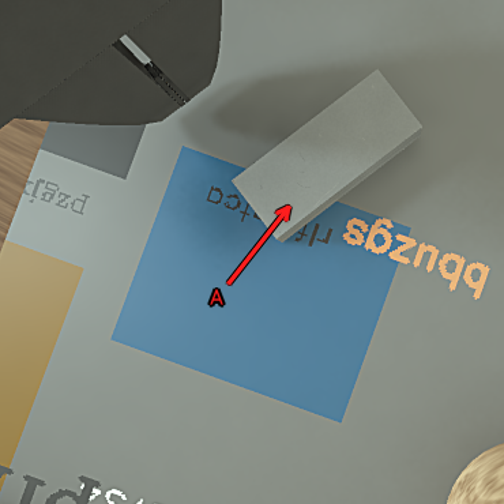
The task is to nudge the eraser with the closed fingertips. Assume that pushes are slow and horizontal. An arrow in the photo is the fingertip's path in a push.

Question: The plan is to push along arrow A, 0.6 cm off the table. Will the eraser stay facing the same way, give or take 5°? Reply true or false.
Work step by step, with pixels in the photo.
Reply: The push goes from [229, 282] to [288, 207].
In the photo, it goes mostly up.
The center of mass is at [328, 158].
The push's line passes through the center of mass.
Pushing up, through the center of mass, slides it with almost no turn.
Answer: true
